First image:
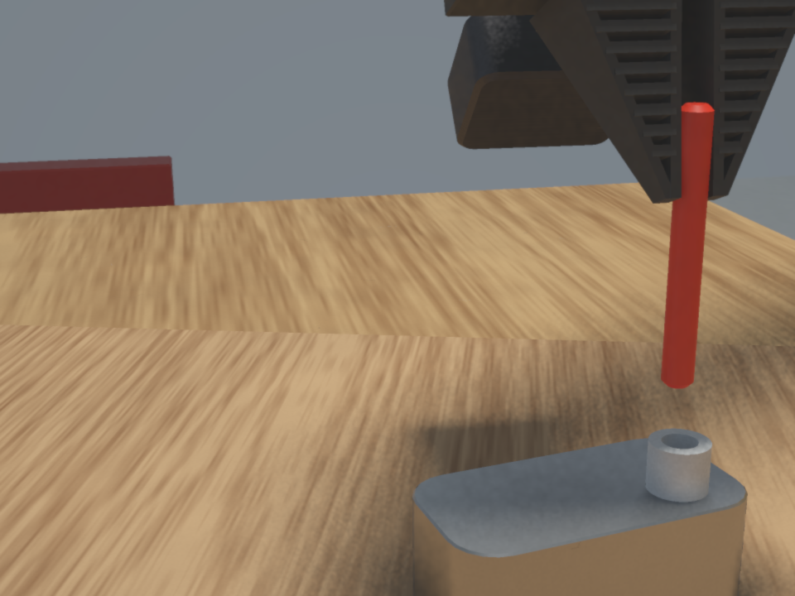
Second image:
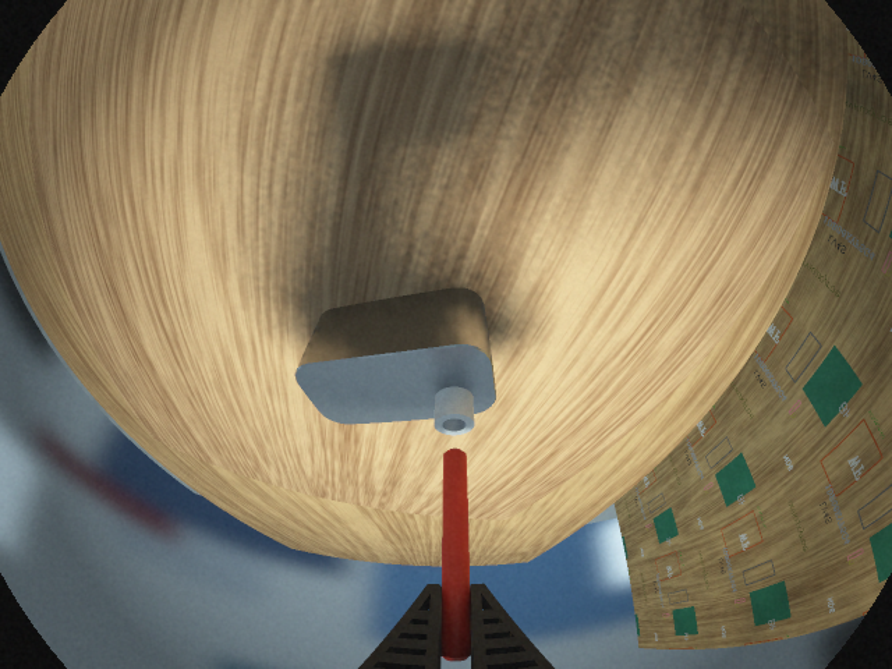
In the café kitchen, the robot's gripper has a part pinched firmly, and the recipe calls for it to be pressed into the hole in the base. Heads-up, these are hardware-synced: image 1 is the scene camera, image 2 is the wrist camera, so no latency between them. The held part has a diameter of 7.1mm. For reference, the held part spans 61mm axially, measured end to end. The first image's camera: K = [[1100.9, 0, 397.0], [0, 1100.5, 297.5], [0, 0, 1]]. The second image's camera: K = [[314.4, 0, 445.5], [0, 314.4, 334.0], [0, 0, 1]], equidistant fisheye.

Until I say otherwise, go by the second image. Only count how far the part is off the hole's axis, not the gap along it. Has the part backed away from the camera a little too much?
No
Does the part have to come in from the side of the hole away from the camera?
No
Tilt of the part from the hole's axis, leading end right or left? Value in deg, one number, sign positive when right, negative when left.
0
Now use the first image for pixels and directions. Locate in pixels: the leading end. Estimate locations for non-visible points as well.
(676, 384)
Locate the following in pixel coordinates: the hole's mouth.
(680, 441)
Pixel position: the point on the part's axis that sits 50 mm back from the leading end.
(692, 159)
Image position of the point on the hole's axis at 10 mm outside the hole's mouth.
(683, 399)
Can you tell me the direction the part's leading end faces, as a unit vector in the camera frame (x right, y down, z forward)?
[0.01, 0.95, 0.30]
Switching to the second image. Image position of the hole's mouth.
(454, 425)
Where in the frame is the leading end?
(454, 451)
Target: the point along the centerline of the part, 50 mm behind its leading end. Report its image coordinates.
(455, 619)
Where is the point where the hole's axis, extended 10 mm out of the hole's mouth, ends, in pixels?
(454, 451)
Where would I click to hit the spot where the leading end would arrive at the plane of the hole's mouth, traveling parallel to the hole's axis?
(454, 419)
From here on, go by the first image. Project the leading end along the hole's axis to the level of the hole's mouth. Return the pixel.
(673, 434)
